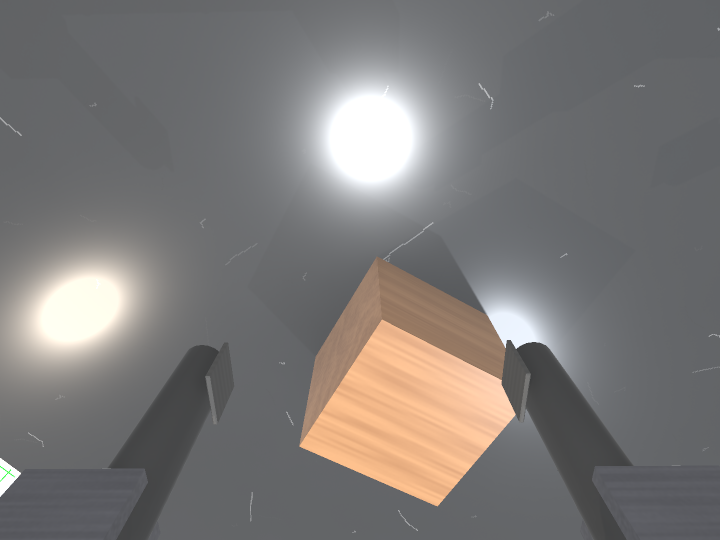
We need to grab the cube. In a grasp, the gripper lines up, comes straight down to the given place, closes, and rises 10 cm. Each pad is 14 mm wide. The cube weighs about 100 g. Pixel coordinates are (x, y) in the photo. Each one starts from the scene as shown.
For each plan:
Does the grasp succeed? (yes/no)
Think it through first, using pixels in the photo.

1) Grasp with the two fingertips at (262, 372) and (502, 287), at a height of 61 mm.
Way in: clear.
Between the pads: nothing. They close 6 mm short of it.
Answer: no

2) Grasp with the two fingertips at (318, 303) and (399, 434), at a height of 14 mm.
Way in: clear.
The fingers overlap it by 42 mm from their tips.
They meet a corner or a slope.
That's too steep for friction to hold.
Answer: no
